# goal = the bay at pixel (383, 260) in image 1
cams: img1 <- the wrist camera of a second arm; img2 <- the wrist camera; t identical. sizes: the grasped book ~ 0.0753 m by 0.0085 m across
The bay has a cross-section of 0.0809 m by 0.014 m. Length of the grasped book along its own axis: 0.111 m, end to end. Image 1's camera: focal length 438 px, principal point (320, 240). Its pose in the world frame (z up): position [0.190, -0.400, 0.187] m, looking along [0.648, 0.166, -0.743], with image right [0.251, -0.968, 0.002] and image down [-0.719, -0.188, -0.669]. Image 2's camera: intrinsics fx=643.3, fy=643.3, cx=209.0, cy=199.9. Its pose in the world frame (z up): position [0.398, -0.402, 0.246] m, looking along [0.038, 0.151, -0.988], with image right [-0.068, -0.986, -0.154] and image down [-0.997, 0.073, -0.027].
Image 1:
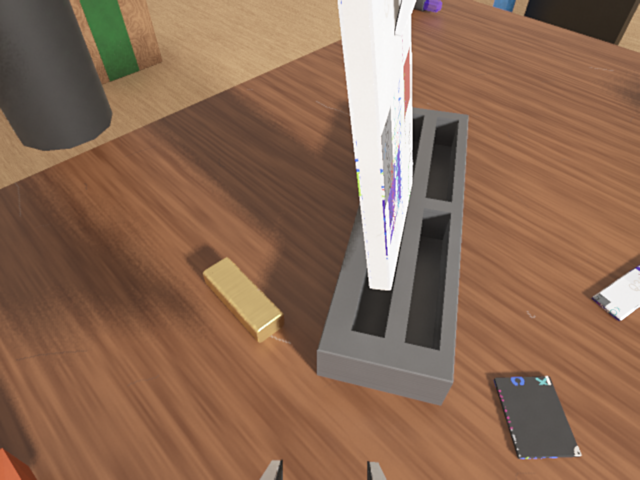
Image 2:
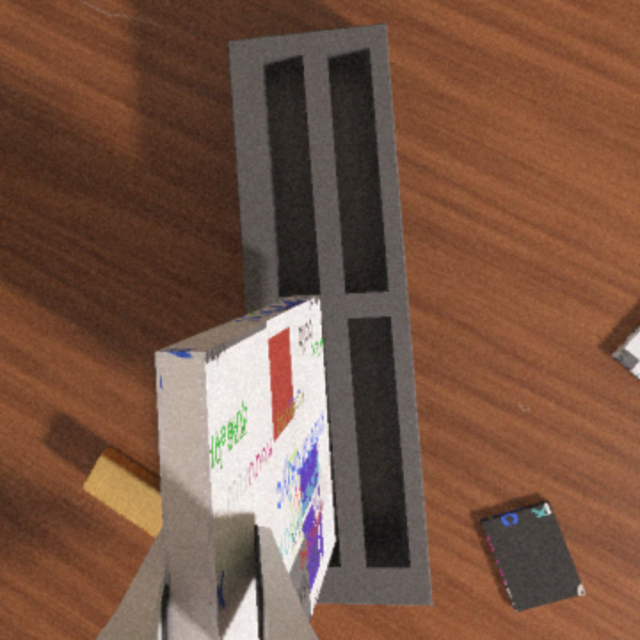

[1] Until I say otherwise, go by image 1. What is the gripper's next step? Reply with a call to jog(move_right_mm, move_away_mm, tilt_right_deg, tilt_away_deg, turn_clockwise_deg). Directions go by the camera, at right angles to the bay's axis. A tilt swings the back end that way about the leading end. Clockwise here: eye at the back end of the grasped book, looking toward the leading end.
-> jog(-2.1, -12.0, 10, -3, 0)
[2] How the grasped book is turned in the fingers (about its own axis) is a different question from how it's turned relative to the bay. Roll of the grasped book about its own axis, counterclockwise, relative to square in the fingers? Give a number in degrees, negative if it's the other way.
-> 3
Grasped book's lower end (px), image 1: (393, 227)
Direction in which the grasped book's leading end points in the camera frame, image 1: [0.15, 0.72, 0.67]
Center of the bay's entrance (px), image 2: (310, 442)
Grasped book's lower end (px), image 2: (313, 415)
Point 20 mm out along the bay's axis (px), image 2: (310, 465)
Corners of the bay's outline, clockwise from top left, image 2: (280, 321), (322, 319), (341, 567), (298, 566)
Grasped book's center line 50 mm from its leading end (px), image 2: (279, 468)
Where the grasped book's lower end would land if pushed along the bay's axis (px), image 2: (313, 406)
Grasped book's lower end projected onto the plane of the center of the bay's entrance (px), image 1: (391, 242)
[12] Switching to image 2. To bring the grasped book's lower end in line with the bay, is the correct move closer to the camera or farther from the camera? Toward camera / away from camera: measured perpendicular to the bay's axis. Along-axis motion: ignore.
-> Farther
